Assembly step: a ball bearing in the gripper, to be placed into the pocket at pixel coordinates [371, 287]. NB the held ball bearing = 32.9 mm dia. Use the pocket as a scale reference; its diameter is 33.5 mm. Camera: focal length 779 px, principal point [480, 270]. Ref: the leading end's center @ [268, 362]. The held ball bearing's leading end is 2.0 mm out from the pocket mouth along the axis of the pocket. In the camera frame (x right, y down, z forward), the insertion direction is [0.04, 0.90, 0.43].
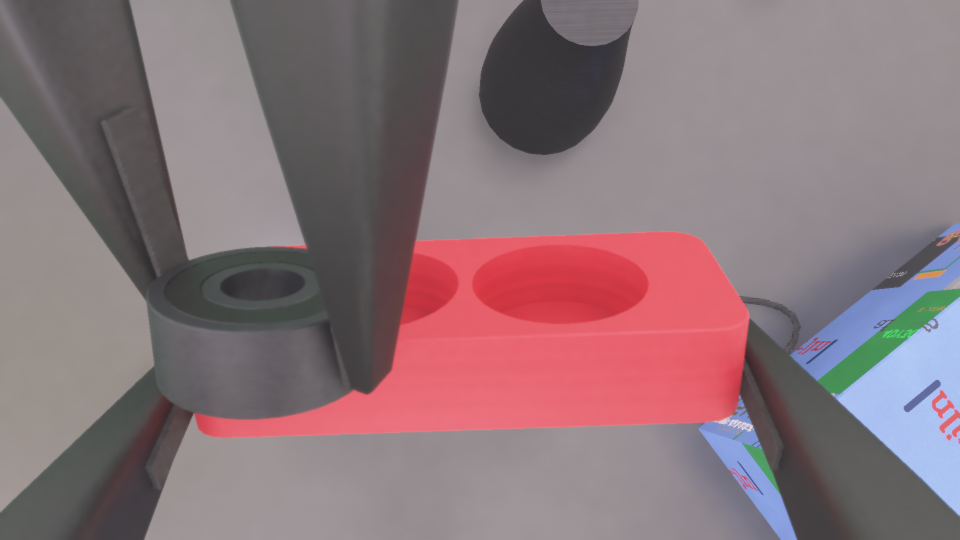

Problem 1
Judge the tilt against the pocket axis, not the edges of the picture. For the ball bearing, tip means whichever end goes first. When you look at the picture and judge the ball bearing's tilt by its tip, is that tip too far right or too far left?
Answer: The tip is too far left.
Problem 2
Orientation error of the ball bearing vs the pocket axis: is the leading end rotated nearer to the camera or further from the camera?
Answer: nearer
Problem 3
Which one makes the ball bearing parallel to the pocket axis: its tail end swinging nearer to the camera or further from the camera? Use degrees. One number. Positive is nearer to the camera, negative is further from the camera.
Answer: 2
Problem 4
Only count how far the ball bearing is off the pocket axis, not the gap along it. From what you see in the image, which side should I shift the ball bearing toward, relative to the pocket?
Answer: The right
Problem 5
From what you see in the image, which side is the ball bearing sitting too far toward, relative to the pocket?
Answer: The left
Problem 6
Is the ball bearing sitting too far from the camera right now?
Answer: No
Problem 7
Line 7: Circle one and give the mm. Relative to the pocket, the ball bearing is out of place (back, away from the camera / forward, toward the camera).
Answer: Forward, toward the camera, 24.9 mm
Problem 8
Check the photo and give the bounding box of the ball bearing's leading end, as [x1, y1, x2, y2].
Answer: [155, 317, 373, 419]
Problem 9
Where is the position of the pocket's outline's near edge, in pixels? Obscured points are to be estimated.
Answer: [383, 328]
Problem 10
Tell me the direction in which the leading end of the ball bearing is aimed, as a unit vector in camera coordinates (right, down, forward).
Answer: [-0.05, 0.93, 0.37]
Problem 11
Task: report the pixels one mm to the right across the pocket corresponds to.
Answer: 5.2
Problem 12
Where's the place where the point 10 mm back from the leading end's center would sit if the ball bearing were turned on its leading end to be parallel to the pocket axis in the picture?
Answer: [257, 306]
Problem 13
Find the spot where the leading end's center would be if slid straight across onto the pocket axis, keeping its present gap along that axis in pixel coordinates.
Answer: [370, 278]
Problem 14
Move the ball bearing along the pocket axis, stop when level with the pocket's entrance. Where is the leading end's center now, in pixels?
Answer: [270, 372]
